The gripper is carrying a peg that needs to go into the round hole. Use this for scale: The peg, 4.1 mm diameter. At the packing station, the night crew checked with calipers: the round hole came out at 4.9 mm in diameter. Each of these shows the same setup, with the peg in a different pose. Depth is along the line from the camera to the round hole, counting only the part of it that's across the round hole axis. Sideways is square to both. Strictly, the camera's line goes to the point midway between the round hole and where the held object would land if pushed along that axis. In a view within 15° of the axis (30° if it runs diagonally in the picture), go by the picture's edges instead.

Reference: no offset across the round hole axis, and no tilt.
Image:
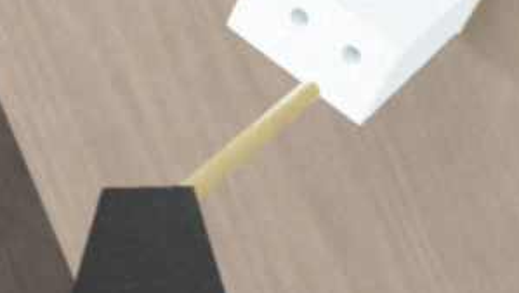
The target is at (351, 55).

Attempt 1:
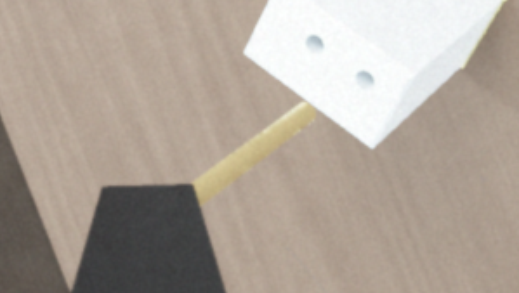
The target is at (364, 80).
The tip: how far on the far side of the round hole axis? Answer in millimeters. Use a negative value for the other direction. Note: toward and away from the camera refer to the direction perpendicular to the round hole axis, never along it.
-2.5
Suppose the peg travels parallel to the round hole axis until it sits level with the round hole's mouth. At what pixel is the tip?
(365, 66)

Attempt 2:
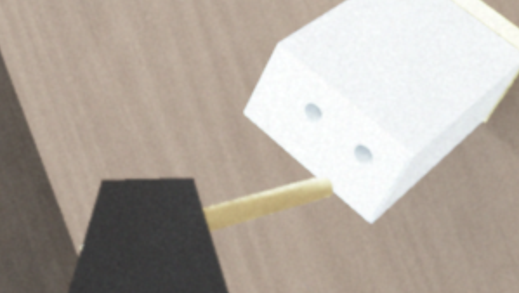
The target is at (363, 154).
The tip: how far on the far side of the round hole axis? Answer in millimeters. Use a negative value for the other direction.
0.0
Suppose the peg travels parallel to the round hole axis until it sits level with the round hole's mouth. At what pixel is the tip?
(363, 154)

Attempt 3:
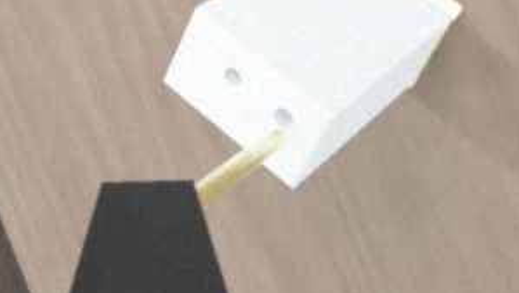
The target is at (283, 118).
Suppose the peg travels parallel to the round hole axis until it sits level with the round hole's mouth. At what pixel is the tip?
(285, 131)

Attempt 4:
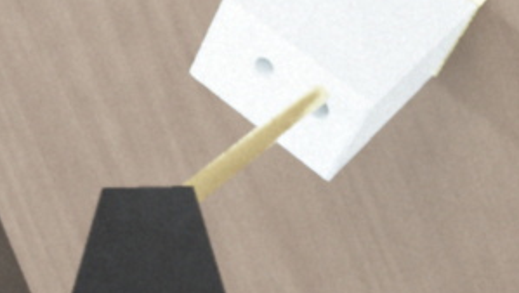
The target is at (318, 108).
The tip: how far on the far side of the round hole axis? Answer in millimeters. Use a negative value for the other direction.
-3.3
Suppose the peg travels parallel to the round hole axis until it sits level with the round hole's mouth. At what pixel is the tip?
(321, 91)

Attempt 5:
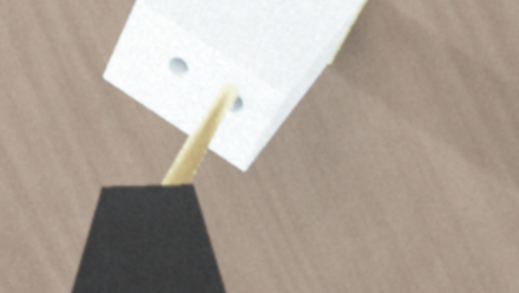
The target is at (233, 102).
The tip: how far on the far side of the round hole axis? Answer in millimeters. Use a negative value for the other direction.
-2.4
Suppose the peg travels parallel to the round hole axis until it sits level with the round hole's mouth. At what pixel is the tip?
(231, 88)

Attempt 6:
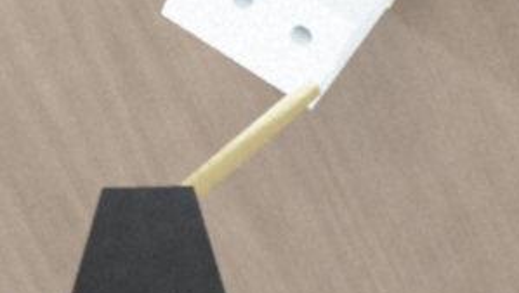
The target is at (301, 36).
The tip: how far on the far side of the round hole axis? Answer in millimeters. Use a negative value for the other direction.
6.6
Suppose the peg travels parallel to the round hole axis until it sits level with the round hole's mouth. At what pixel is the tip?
(315, 83)

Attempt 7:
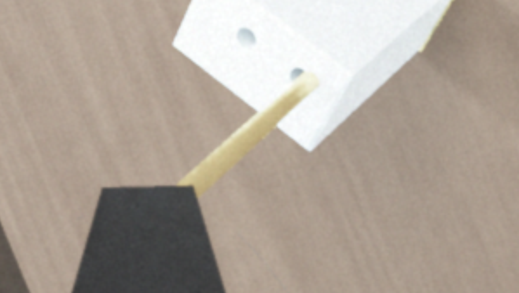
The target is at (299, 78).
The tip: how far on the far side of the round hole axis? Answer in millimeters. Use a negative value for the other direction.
-2.0
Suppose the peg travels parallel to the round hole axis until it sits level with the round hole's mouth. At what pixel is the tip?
(311, 79)
